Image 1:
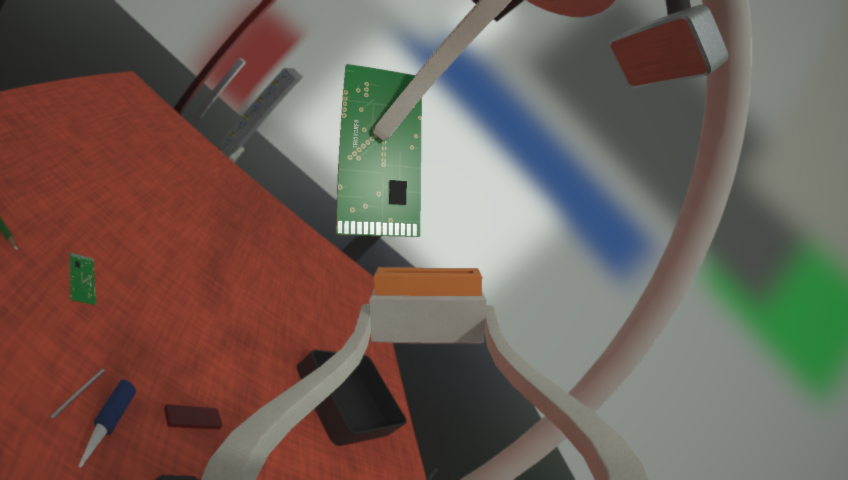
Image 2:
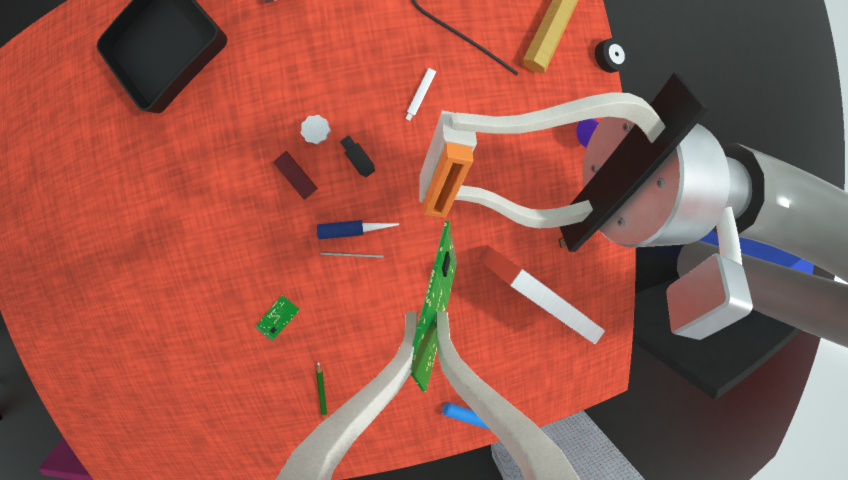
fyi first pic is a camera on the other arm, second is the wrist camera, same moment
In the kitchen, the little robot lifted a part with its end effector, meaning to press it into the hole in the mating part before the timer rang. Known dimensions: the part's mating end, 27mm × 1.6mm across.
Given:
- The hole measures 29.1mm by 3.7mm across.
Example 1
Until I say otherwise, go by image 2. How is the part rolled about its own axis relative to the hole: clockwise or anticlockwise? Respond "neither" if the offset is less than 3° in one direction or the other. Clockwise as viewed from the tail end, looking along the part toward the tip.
Anticlockwise
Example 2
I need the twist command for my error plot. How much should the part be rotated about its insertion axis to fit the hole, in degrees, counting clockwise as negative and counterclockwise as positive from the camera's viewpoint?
-23.7°
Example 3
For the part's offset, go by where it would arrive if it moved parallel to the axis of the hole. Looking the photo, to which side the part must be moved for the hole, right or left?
Left
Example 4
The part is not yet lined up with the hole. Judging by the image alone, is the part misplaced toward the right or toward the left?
Toward the right
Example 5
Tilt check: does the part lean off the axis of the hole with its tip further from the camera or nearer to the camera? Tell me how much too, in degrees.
Further, 4.4°
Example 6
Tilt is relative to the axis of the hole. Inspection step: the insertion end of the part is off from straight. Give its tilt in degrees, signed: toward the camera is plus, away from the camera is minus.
-4.4°
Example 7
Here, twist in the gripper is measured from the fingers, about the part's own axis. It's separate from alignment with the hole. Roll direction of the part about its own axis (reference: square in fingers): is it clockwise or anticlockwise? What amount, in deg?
Anticlockwise, 9.5°
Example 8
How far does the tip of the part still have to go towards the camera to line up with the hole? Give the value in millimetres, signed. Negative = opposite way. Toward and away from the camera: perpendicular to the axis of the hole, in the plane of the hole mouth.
+16
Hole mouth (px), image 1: (428, 271)
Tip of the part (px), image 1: (379, 235)
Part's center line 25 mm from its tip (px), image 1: (381, 157)
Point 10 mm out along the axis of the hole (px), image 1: (428, 241)
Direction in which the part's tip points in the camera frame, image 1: [-0.01, 1.00, -0.05]
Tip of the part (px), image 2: (451, 242)
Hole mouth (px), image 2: (446, 190)
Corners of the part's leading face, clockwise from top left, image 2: (445, 220), (449, 220), (457, 262), (453, 261)
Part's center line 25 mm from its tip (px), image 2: (438, 298)
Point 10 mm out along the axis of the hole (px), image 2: (447, 211)
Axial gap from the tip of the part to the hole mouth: 13 mm
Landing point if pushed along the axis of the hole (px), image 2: (450, 215)
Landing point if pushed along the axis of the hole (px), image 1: (380, 275)
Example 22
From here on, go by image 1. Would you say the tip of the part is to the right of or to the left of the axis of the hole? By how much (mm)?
Left, 16 mm
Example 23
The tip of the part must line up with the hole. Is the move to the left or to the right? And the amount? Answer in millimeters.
Right, 16 mm
